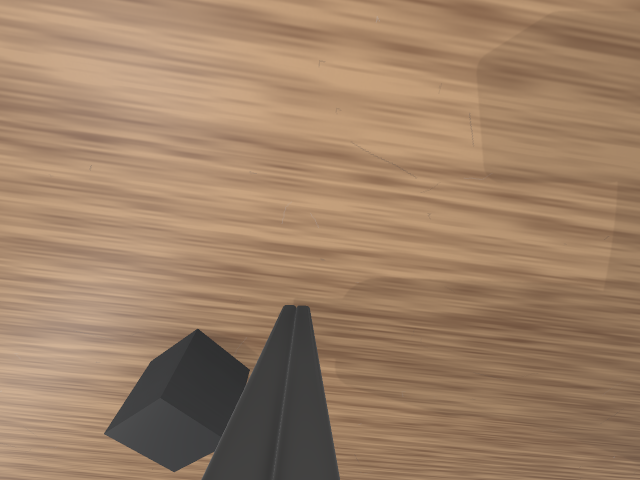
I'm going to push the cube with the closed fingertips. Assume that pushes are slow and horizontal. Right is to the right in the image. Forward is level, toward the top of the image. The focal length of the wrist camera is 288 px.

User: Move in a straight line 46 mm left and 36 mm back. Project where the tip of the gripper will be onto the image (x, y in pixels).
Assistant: [201, 370]

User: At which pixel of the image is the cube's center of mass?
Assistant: [186, 397]

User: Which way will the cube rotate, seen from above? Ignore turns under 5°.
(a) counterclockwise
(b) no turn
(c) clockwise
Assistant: b

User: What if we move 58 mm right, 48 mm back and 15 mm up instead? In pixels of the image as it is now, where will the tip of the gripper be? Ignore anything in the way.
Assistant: [428, 420]
